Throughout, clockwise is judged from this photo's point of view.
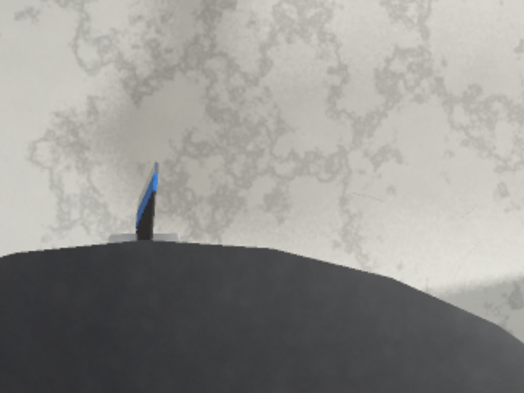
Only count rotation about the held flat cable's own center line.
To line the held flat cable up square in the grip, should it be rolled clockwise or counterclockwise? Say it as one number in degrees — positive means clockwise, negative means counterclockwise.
-18.6
